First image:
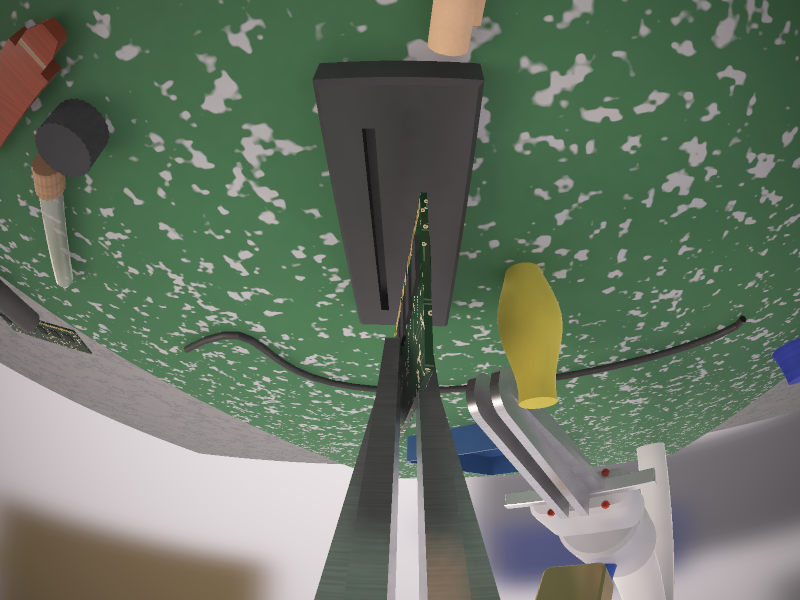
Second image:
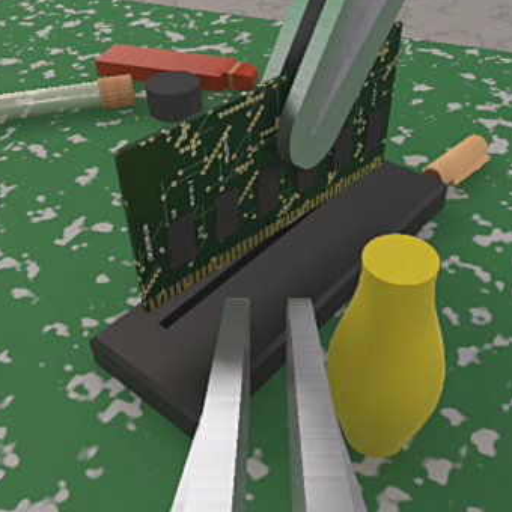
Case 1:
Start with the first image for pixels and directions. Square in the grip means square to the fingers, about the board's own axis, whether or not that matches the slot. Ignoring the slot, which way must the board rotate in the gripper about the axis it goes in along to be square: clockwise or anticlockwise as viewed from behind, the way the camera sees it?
anticlockwise

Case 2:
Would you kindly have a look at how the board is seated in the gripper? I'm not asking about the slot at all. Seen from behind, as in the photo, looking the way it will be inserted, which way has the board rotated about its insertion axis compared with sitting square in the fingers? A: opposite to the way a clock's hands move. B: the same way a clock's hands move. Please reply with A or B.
B

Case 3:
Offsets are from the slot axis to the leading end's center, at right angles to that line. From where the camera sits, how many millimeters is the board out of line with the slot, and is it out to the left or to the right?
9.6 mm, to the right

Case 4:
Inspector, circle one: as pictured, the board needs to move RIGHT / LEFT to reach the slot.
Left

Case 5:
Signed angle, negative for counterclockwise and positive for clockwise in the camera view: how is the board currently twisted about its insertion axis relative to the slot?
6°

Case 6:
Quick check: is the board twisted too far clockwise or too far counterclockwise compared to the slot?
clockwise

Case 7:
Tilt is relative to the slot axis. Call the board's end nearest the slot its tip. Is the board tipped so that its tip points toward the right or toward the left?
Its tip points toward the left.

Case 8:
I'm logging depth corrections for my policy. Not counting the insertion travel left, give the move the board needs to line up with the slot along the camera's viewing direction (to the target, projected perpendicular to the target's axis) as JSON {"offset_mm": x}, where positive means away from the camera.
{"offset_mm": -7.3}

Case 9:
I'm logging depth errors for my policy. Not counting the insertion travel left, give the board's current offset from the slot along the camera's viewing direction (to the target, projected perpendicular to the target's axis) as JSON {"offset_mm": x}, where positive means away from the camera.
{"offset_mm": 7.3}

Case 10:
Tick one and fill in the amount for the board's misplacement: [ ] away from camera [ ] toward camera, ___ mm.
Away from camera, 7.3 mm
